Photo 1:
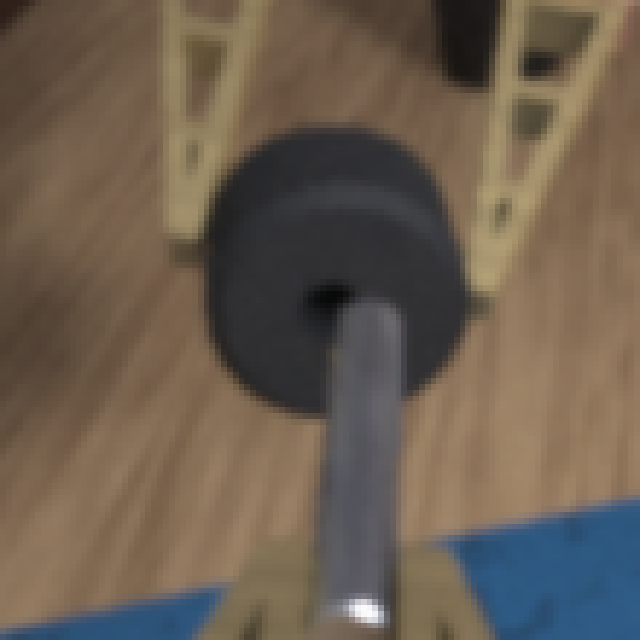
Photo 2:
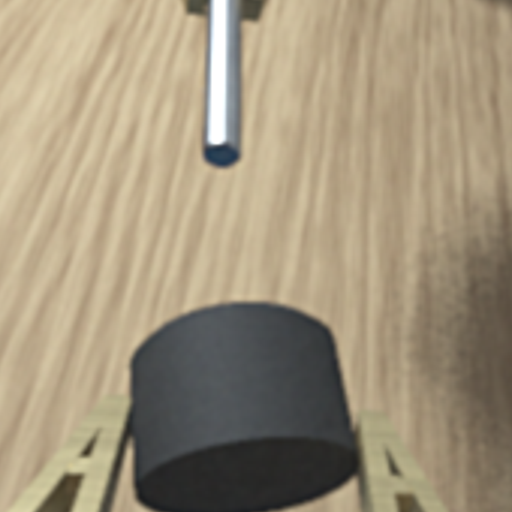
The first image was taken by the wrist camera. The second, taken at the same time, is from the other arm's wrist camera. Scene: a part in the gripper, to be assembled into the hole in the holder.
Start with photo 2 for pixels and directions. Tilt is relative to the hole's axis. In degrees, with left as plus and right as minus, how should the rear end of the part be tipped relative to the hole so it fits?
+6.5°
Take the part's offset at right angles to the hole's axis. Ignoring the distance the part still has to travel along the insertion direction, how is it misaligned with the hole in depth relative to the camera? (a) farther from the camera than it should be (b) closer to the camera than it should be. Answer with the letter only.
b
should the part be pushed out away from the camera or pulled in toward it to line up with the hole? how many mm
pushed out away from the camera, 13.2 mm
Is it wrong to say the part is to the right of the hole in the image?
No
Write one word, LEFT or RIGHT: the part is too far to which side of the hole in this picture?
RIGHT
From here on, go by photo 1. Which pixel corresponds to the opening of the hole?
(330, 313)
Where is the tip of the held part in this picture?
(369, 328)
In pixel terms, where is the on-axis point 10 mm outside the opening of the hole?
(336, 354)
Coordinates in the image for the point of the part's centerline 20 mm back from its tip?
(362, 433)
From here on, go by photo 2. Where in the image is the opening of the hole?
(240, 346)
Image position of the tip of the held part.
(221, 156)
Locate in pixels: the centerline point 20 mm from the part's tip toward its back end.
(223, 73)
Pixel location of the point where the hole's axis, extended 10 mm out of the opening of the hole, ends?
(233, 292)
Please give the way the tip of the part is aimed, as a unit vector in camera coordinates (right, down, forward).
[0.02, 0.79, -0.61]
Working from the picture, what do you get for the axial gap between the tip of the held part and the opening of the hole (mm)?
28.1
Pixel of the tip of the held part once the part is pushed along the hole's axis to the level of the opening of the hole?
(241, 303)
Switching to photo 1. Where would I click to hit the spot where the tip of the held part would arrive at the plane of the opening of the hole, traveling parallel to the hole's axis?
(348, 212)
